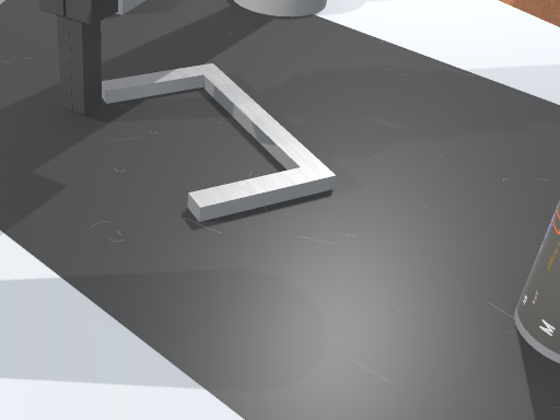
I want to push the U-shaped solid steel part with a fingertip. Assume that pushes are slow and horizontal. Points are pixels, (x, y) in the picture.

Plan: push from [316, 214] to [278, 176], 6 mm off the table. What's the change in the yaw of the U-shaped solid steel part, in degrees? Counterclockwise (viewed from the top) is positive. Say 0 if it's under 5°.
0
